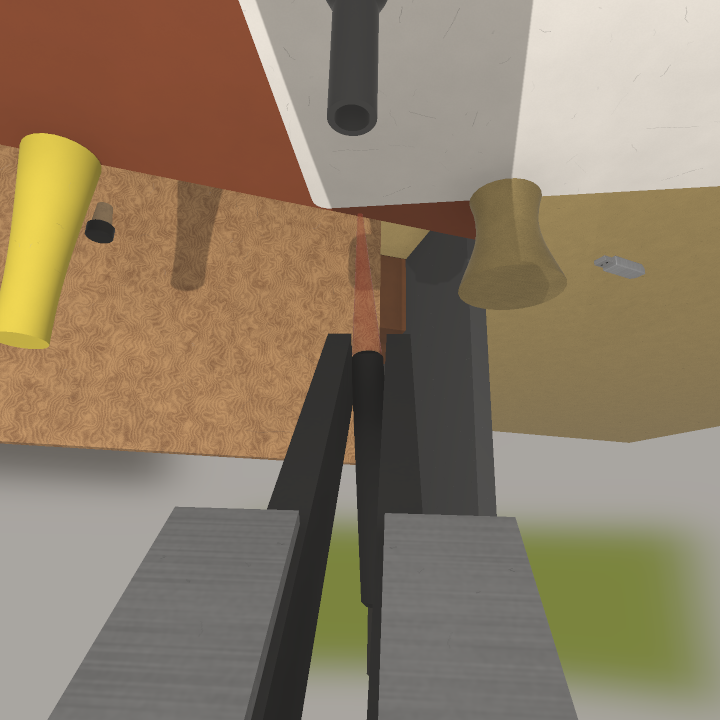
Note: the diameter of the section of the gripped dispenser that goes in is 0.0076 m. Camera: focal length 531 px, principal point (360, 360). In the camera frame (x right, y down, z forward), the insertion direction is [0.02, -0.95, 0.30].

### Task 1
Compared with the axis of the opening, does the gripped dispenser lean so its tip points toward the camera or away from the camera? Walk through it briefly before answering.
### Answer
If it were straight, the gripped dispenser would be seen about 57° from end-on
It's seen about 59° from end-on
Its back end leans 59 - 57 = 2° away from the camera, so its tip points toward the camera
So: Toward
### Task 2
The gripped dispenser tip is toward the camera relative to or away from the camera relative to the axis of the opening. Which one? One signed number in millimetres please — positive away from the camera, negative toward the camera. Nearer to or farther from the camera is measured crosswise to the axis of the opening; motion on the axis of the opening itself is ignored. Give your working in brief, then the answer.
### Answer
Tip at (360, 214), opening at (352, 118)
Gap along the axis ≈ 31.2 mm
Pushed straight in, it lands at (362, 122)
Its miss has a component of 4.0 px away from the camera
Scale that way ≈ 2.51 px/mm
Offset = 4.0 / 2.51 = 1.6 mm
So: +1.6
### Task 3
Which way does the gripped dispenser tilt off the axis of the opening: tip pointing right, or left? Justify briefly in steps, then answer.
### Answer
Tip at (360, 214)
50 mm back along its center line: (368, 392)
If it were straight, that would be at (355, 390)
The difference has a component of 13.7 px right
At about 4.01 px/mm, that's 13.7 / 4.01 = 3.4 mm
Its back end leans asin(3.4 / 50) = 4° that way, so its tip points left
So: Left
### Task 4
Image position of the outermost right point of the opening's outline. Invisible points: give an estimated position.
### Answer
(370, 118)
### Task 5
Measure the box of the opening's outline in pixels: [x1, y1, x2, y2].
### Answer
[333, 104, 370, 131]
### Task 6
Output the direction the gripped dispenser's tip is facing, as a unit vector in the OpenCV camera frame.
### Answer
[-0.04, -0.96, 0.26]
